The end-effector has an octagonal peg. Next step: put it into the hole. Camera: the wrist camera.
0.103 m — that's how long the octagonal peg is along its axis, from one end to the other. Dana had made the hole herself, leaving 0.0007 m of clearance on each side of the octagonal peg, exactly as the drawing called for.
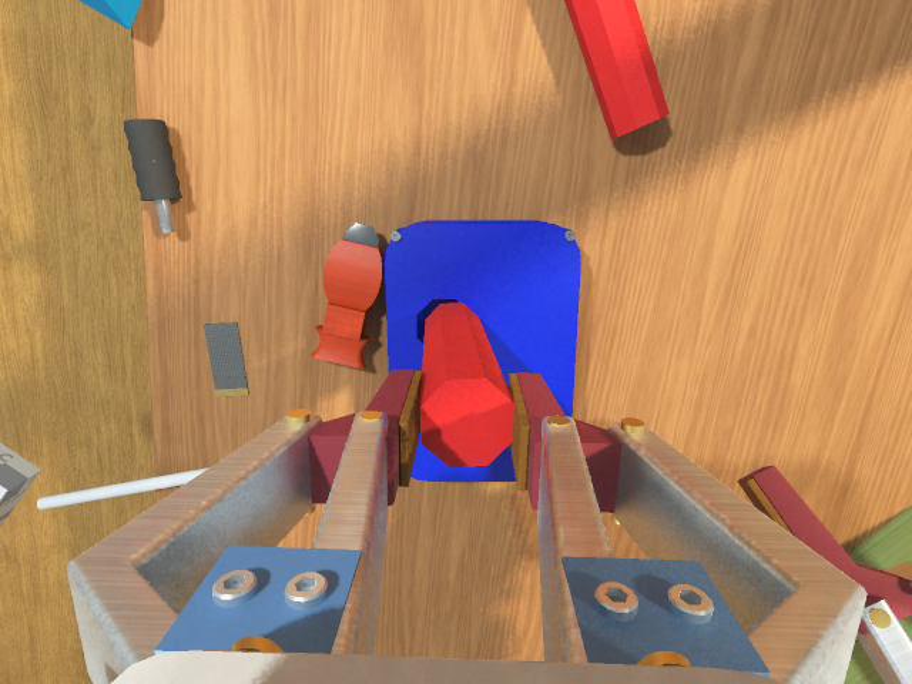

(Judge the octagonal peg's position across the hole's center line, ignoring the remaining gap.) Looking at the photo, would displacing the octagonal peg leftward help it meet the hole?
Yes
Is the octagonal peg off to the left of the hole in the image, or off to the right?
It's off to the right.
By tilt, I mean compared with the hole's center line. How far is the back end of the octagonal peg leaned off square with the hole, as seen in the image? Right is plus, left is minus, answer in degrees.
3.2°
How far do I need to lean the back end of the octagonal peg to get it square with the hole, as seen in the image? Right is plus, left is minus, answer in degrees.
-3.2°
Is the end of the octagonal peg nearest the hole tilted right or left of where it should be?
left
